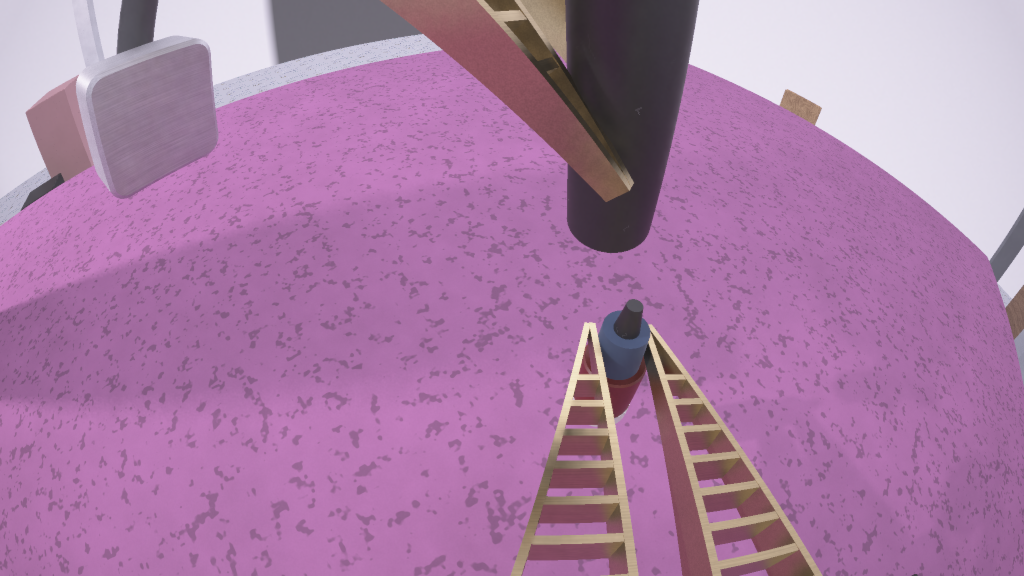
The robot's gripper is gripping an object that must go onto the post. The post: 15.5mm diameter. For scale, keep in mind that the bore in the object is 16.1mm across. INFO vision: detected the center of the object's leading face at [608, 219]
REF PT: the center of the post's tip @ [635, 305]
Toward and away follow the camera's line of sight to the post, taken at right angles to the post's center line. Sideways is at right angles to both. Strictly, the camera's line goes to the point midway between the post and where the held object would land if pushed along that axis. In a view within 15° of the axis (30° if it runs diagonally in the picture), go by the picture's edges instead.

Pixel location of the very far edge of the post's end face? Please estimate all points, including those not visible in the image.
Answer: [636, 299]
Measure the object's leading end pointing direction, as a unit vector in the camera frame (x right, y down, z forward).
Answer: [0.10, 0.51, 0.86]
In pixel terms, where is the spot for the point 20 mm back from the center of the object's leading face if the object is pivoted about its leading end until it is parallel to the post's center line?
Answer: [624, 136]
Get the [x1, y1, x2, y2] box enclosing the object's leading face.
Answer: [566, 189, 650, 253]
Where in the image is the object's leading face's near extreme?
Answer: [598, 252]
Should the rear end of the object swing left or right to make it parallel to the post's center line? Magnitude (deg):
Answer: 1 degree right
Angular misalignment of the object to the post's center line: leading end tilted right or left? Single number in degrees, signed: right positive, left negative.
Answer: +1
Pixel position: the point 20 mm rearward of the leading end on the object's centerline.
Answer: [617, 150]
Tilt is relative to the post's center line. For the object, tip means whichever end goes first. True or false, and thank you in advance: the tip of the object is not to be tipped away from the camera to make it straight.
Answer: True
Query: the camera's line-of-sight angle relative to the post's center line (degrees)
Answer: 46
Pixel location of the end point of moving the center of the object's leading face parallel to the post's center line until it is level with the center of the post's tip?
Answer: [591, 297]
